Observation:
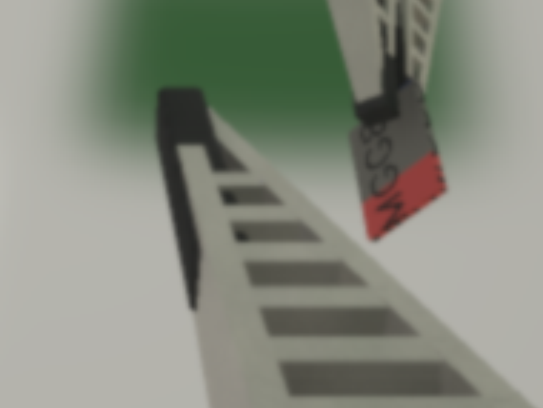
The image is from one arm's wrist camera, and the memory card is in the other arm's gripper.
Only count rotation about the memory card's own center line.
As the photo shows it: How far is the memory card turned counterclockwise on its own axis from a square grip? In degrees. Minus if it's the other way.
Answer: 22
